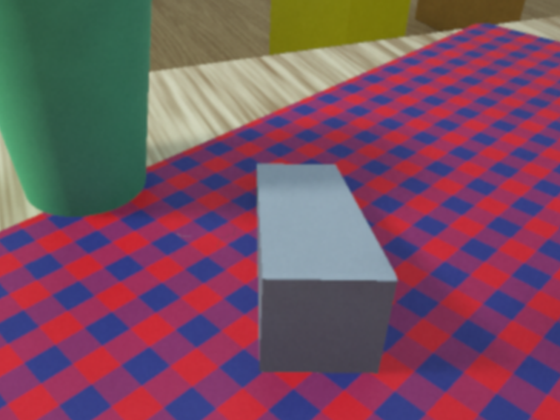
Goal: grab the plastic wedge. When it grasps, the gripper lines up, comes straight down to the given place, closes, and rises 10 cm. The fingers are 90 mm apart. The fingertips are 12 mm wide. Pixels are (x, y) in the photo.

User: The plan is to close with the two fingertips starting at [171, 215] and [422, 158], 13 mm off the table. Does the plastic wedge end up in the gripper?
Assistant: No.
